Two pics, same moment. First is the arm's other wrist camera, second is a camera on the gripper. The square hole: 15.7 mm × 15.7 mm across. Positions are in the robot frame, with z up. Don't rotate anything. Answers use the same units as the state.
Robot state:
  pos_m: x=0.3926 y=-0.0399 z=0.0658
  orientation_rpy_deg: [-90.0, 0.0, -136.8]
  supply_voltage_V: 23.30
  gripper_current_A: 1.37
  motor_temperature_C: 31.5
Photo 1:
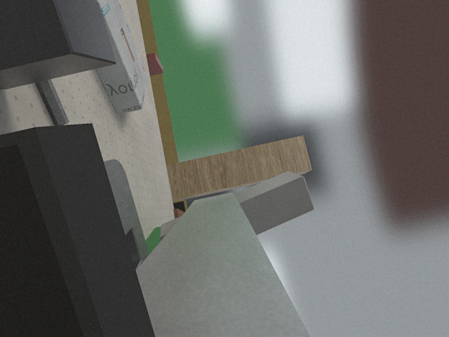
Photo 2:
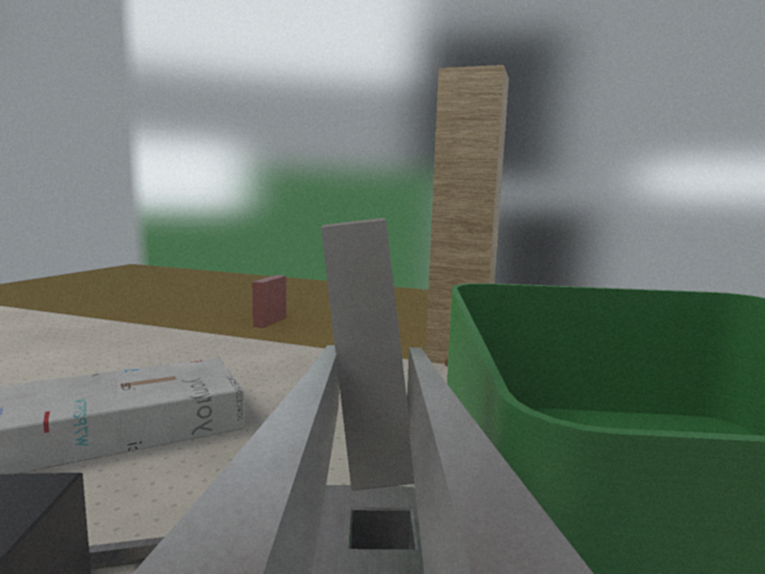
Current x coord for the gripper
0.3926
